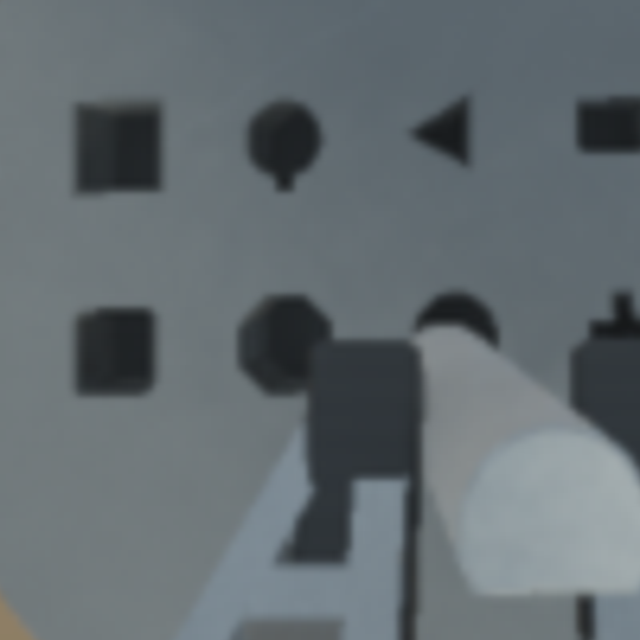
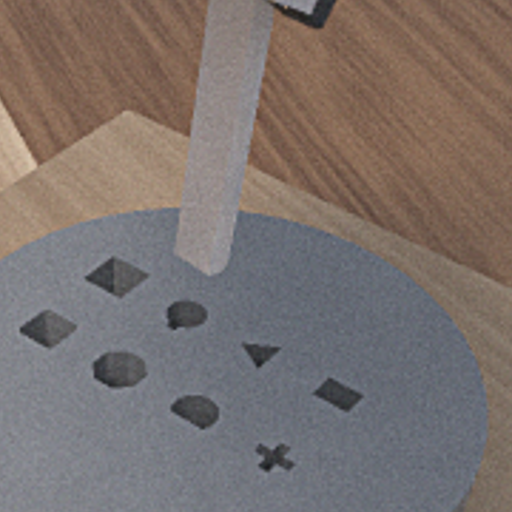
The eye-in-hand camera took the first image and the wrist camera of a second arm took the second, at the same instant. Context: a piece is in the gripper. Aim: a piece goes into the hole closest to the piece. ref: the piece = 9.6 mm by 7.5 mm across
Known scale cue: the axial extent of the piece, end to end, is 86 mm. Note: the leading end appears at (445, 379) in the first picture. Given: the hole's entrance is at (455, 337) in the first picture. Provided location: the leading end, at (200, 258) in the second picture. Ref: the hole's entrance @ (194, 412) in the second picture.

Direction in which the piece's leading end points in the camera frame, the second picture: [-0.12, 0.58, 0.81]
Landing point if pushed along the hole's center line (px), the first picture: (455, 349)
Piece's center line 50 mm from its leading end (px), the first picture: (491, 442)
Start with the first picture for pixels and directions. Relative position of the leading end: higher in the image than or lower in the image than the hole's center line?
Lower
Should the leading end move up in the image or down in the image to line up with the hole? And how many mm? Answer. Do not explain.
Up, 1.3 mm
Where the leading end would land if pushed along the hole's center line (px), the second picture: (190, 415)
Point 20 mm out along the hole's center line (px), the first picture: (450, 349)
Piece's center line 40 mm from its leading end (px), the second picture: (234, 50)
